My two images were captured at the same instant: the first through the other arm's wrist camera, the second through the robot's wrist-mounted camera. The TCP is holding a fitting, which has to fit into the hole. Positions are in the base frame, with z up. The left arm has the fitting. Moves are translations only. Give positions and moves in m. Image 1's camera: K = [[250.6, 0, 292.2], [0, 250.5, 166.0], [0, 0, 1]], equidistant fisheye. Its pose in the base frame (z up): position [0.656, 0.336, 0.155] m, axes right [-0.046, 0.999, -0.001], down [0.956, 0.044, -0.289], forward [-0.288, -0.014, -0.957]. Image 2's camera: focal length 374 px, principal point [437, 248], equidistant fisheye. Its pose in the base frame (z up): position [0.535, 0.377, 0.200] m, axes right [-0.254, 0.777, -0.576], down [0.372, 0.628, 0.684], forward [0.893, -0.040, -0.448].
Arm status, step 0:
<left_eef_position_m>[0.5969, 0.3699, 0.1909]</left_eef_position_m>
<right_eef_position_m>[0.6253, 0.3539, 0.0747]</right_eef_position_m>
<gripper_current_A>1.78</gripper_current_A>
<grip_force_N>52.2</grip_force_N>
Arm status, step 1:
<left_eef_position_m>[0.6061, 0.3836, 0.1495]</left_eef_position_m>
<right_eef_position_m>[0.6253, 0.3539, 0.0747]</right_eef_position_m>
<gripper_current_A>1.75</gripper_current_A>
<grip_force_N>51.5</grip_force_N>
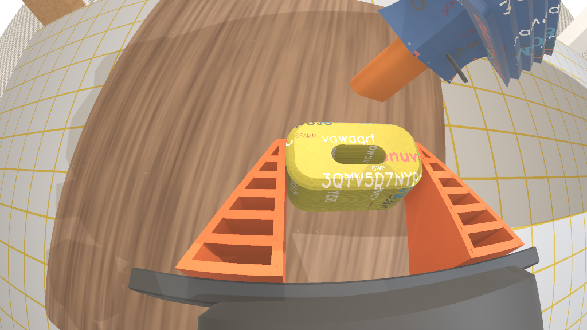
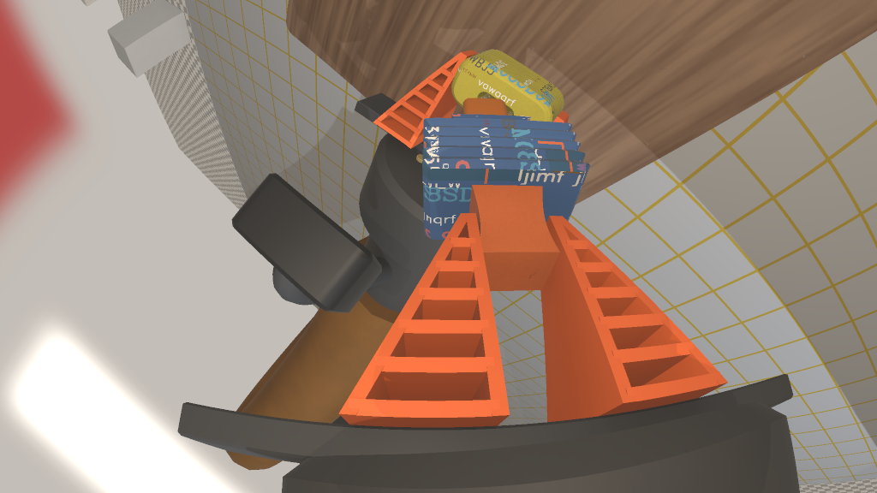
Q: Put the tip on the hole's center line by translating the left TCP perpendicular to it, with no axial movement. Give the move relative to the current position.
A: [0.0075, 0.0009, 0.0016]
